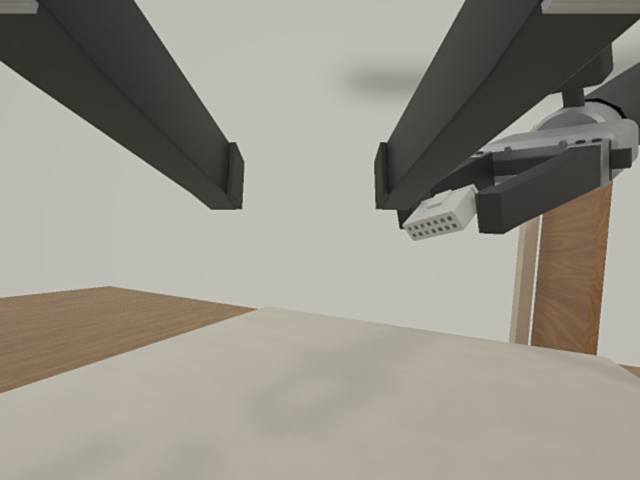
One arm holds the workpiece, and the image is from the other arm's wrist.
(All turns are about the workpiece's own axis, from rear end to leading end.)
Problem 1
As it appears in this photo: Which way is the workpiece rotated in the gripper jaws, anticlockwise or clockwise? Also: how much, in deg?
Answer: 16 deg anticlockwise
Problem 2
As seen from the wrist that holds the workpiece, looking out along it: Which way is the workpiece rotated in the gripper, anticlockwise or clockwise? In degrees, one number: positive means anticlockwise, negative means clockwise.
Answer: -16
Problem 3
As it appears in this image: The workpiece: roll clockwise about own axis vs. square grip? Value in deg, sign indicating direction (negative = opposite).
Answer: -16
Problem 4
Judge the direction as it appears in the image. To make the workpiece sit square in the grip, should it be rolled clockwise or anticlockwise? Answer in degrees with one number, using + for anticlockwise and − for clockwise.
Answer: -16
